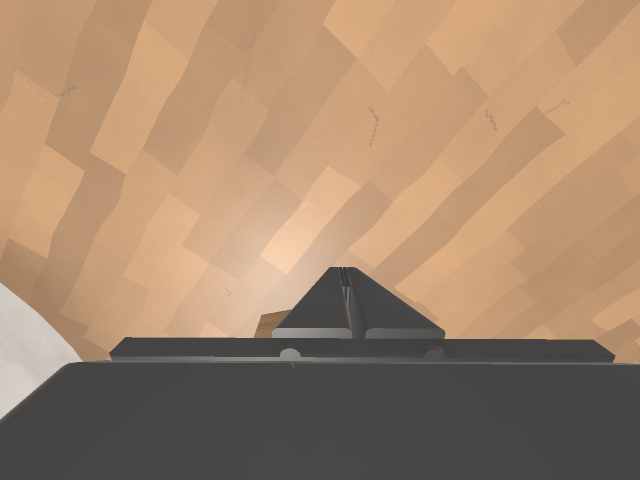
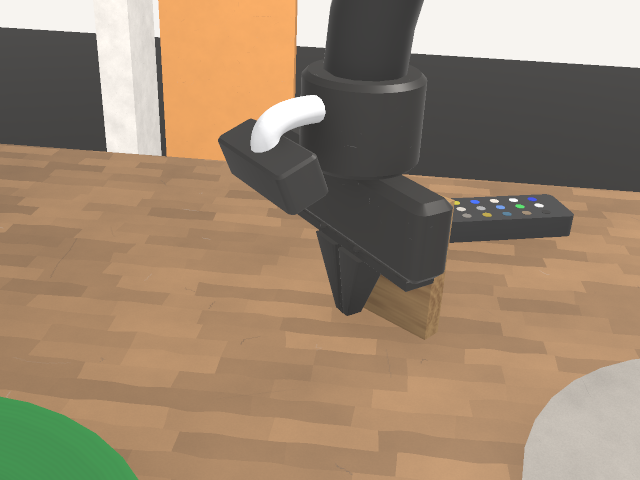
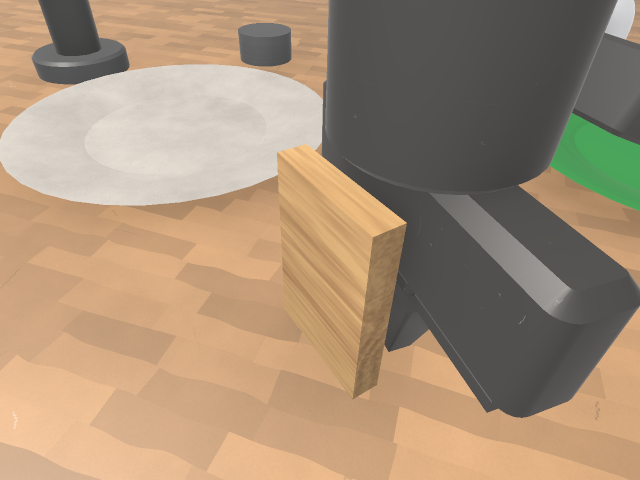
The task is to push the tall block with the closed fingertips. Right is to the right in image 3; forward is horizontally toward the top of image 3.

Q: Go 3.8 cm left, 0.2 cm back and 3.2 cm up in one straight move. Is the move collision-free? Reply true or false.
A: false
